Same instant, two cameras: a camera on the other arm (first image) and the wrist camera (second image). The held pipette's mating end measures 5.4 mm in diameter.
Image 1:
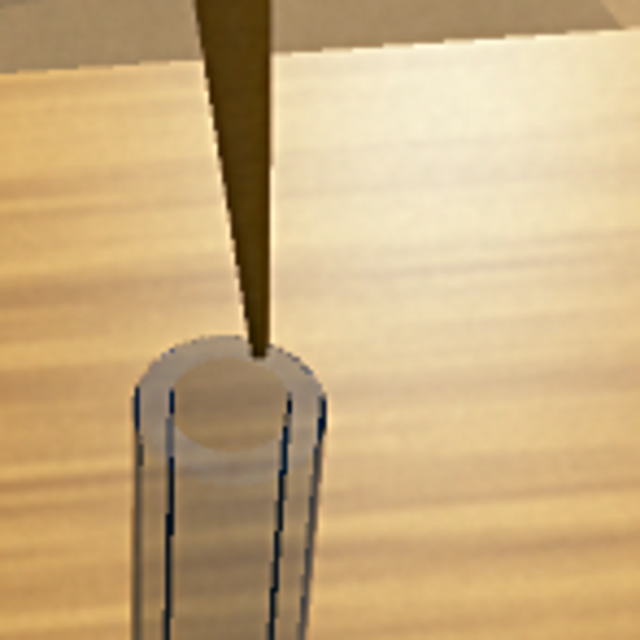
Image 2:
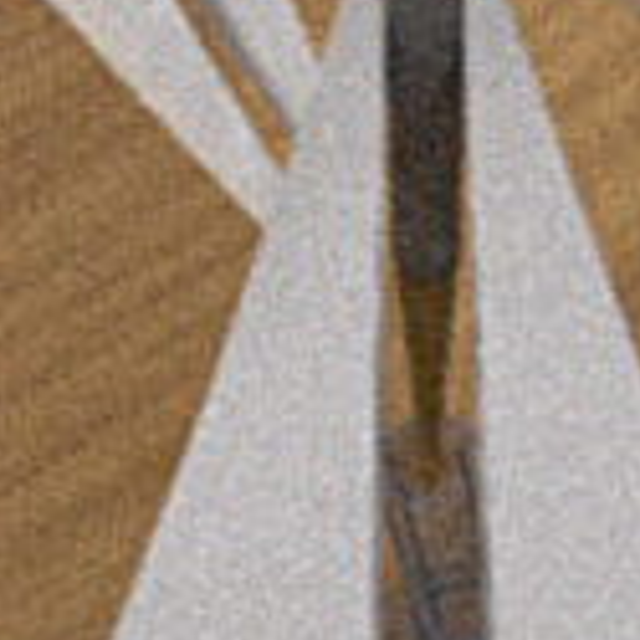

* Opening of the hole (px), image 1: [230, 404]
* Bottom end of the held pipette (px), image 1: [259, 353]
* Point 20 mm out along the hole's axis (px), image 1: [241, 159]
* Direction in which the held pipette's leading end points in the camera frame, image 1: [0.08, 0.76, 0.65]
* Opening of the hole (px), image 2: [428, 458]
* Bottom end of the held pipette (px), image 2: [430, 488]
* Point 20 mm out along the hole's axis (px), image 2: [403, 348]
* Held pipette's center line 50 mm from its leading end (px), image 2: [425, 163]
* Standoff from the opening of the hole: 0.6 mm
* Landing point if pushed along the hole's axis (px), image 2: [430, 491]
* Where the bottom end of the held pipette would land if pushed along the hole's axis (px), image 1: [259, 359]
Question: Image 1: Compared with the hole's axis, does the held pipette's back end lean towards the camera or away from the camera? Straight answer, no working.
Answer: Away
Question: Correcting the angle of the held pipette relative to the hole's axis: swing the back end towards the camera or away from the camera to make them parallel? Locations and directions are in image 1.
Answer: Towards
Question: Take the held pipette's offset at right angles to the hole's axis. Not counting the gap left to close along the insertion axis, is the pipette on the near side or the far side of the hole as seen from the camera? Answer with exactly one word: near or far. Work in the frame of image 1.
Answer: far
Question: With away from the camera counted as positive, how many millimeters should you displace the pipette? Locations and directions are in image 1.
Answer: -3.6 mm
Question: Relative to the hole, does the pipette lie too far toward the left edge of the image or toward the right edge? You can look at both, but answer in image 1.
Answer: It lies too far toward the right edge.
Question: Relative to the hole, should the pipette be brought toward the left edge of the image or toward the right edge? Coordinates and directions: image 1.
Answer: It should be brought toward the left edge.
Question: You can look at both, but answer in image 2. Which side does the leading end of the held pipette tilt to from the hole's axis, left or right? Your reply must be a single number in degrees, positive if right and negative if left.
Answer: -6
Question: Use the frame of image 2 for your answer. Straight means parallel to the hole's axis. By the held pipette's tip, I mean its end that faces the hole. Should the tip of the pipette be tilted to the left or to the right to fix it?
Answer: The tip should be tilted to the right.
